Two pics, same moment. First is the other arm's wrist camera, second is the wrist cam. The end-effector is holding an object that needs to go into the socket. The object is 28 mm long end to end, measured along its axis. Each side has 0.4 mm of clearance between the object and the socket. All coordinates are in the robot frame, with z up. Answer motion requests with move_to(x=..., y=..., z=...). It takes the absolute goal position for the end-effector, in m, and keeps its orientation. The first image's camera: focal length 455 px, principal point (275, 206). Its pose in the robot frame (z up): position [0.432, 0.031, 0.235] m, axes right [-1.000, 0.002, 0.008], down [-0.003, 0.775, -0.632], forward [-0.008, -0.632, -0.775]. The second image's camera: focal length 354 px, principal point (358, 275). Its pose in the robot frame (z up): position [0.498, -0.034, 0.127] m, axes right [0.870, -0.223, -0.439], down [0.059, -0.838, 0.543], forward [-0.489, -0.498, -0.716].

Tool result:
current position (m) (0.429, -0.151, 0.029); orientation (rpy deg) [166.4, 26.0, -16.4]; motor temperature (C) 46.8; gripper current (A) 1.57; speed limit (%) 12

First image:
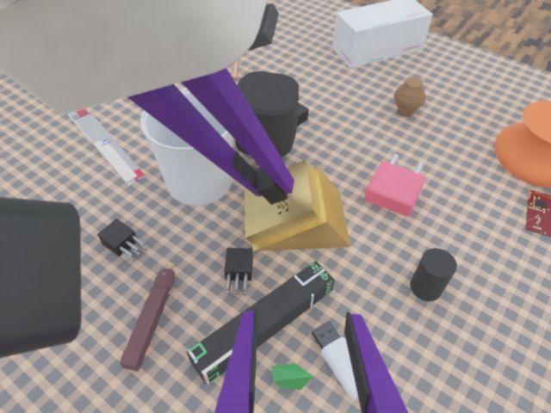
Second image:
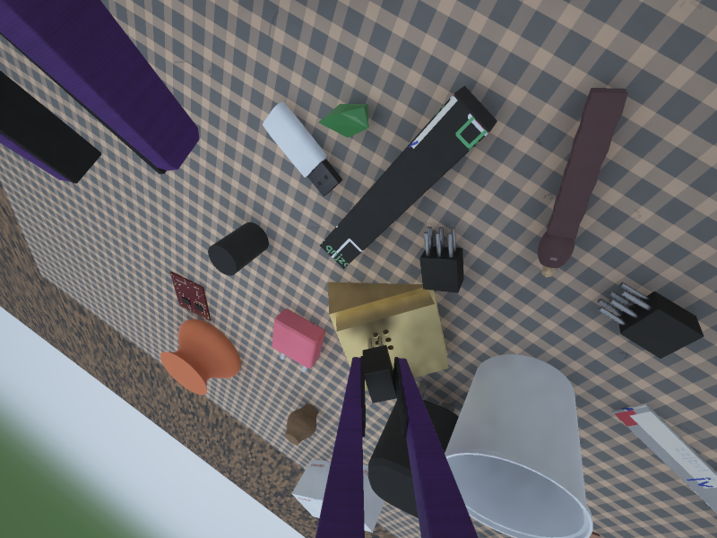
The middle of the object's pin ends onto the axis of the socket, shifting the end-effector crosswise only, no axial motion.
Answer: move_to(x=0.432, y=-0.149, z=0.027)
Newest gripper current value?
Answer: 1.57 A
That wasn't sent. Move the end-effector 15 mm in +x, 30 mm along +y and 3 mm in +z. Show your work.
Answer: Now at (0.429, -0.151, 0.029)
Move by (0.015, 0.030, 0.003)
x: 0.429 + 0.015 = 0.444
y: -0.151 + 0.030 = -0.121
z: 0.029 + 0.003 = 0.032
Final answer: move_to(x=0.444, y=-0.121, z=0.032)
